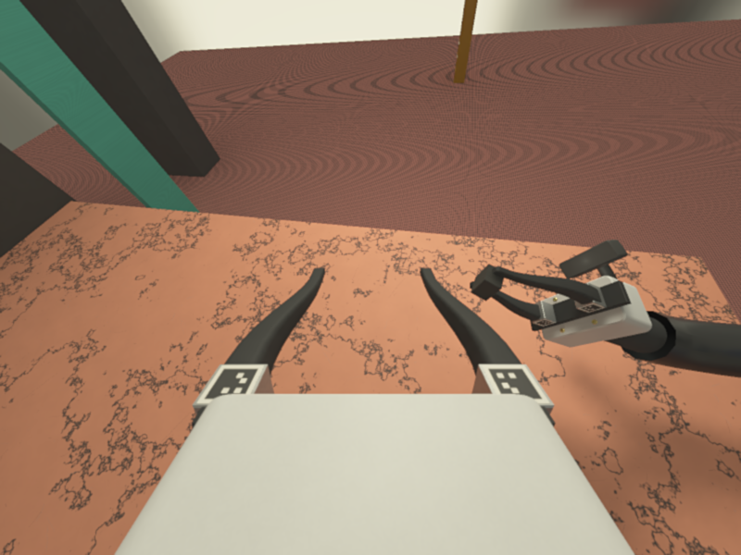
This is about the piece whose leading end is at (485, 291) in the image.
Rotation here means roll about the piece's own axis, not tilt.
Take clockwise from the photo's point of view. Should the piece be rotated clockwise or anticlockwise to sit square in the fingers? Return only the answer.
clockwise
